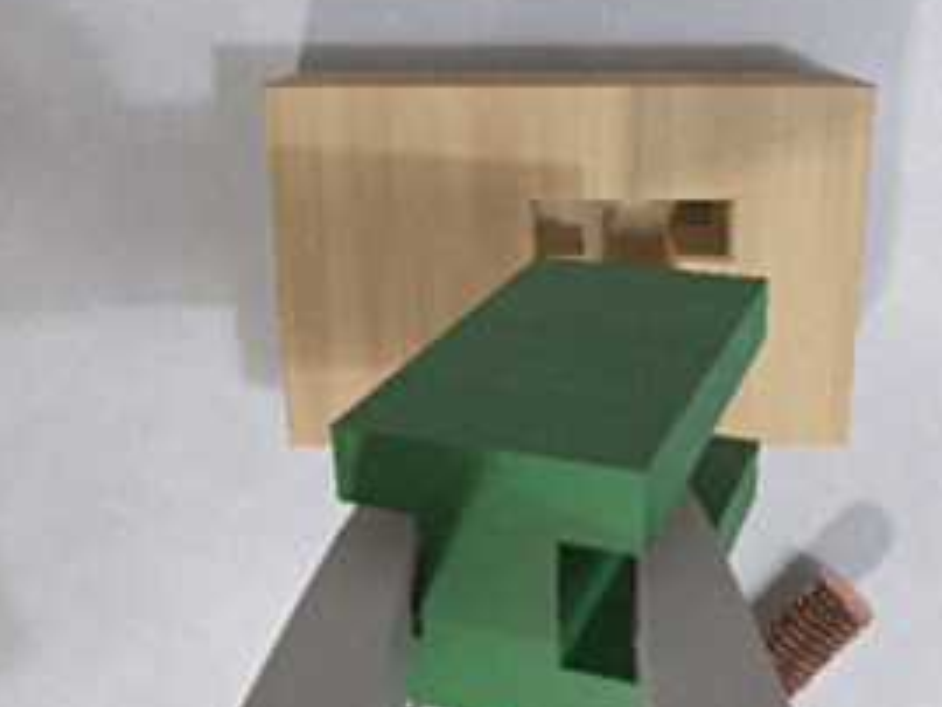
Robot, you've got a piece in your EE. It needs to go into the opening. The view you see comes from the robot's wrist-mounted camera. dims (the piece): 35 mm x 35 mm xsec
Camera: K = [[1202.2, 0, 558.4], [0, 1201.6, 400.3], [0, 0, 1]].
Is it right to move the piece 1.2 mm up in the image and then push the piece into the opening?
Not yet. Tilt the piece's rear end 20 degrees right and 5 degrees up in the image, pivoting on its tip. Then make that move, and slide it straight in.
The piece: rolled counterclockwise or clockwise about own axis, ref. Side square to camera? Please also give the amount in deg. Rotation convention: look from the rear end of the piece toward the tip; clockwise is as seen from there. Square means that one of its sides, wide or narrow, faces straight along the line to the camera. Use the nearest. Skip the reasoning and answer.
32 degrees counterclockwise
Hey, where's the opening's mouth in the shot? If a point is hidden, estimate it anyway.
(631, 296)
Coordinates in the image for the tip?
(648, 376)
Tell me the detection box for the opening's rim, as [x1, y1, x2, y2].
[534, 200, 731, 387]
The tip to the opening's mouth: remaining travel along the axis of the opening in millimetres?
Unclear when looking along the axis: probably 35 to 58 mm. A side view would settle it.
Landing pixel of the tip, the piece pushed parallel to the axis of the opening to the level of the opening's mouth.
(631, 302)
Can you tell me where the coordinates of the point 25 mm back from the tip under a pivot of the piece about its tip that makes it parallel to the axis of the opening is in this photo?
(661, 434)
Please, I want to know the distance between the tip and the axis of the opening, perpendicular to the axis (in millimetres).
1.2
